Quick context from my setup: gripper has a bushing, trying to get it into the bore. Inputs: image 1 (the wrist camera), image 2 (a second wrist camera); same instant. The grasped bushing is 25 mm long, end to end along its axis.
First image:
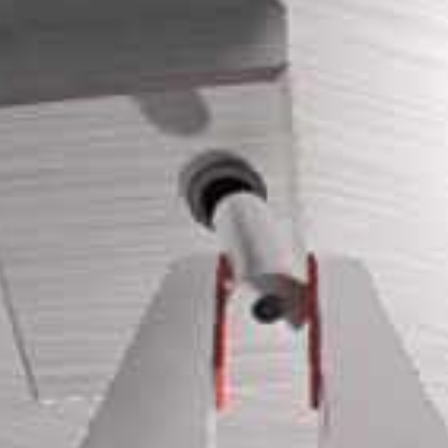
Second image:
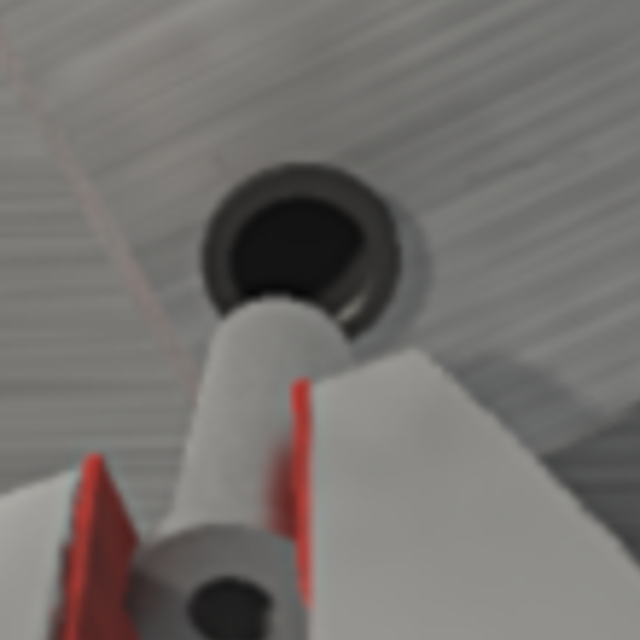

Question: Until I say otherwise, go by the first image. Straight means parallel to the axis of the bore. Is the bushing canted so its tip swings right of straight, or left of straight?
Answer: Left

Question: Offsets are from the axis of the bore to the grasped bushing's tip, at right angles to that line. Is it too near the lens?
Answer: Yes

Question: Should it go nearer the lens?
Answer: No

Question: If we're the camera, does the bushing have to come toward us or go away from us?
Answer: away from us

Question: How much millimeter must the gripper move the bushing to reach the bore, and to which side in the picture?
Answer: 2 mm to the left

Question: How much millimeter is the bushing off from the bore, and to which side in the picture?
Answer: 2 mm to the right

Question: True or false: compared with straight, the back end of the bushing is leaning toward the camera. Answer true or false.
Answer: true

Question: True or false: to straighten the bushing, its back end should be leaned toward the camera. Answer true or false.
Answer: false
